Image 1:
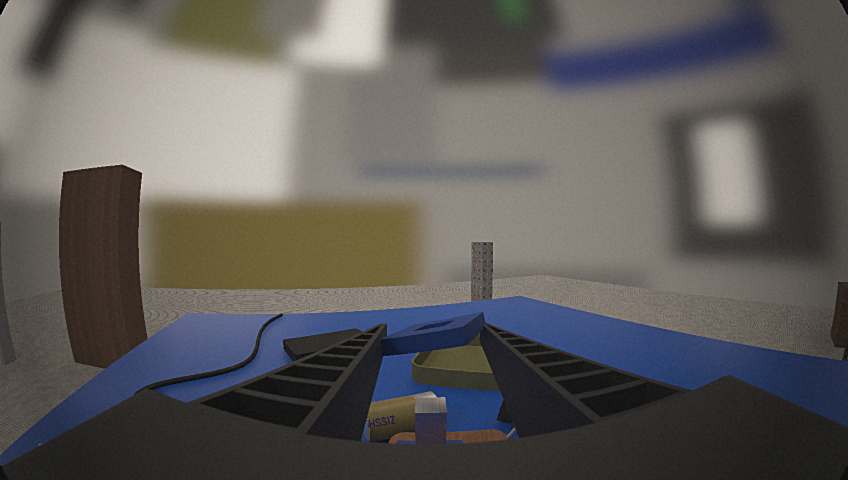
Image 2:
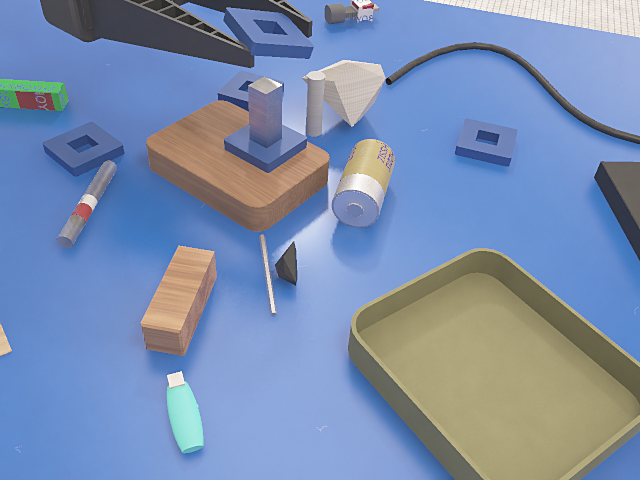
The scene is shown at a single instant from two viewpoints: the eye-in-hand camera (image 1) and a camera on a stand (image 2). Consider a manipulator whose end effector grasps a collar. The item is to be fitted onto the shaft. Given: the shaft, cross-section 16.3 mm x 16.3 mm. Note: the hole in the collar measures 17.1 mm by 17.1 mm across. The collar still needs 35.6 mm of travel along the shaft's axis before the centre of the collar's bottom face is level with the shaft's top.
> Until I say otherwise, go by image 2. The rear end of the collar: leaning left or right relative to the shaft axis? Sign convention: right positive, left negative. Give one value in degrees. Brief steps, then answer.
Lower end at (266, 39)
10 mm back along its center line: (270, 24)
If it were straight, that would be at (266, 24)
The difference has a component of 4.5 px right
At about 1.63 px/mm, that's 4.5 / 1.63 = 2.8 mm
Its rear end leans asin(2.8 / 10) = 16° that way, so its lower end points left
Answer: 16
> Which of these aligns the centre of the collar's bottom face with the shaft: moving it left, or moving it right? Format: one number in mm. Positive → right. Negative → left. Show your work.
Lower end at (266, 39), shaft at (265, 85)
Gap along the axis ≈ 35.6 mm
Pushed straight on, it lands at (266, 89)
Its miss has a component of 1.6 px right
Scale that way ≈ 1.5 px/mm
Offset = 1.6 / 1.5 = 1.1 mm
Answer: -1.1
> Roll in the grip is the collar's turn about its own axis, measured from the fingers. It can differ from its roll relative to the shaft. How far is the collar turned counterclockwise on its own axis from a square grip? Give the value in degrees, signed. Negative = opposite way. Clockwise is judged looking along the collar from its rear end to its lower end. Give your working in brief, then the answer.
Across its lower end, its midline runs from (235, 37) to (295, 41)
Square in the fingers, that would run from (244, 44) to (287, 34)
So it's rolled about 23° clockwise
Answer: -23
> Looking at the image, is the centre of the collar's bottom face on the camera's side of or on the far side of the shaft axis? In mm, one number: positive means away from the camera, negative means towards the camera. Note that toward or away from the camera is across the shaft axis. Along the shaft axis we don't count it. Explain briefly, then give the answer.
Image 2: lower end at (266, 39), shaft at (265, 85)
Image 1: lower end at (438, 341), shaft at (430, 404)
Let g be the gap along the axis, d the offset away from image 2's camera, and s the offset to the right in image 2
s ≈ 1.1 mm
In image 2 it looks 27.8 mm out along the axis: 0.86 g + 0.5 d = 27.8
In image 1 it looks 32.8 mm out along the axis: 0.85 g - 0.37 d + 0.38 s = 32.8
Solving: g = 35.6 mm, d = -5.7 mm
Answer: -5.7
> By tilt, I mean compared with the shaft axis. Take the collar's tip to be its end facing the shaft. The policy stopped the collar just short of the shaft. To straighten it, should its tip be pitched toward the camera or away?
Its tip should be pitched away from the camera.
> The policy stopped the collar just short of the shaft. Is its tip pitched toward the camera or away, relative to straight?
Its tip is pitched toward the camera.
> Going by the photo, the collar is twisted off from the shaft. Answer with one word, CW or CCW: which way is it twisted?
CW
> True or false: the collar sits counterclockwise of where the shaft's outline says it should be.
False.
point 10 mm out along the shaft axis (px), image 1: (430, 389)
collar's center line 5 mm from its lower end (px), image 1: (435, 331)
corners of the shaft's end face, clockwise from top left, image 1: (415, 397), (445, 397), (447, 412), (414, 412)
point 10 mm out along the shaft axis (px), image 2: (265, 71)
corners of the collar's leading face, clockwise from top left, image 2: (222, 19), (280, 25), (311, 59), (250, 55)
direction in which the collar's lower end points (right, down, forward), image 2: [-0.32, 0.72, 0.61]
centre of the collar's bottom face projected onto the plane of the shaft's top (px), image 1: (437, 400)
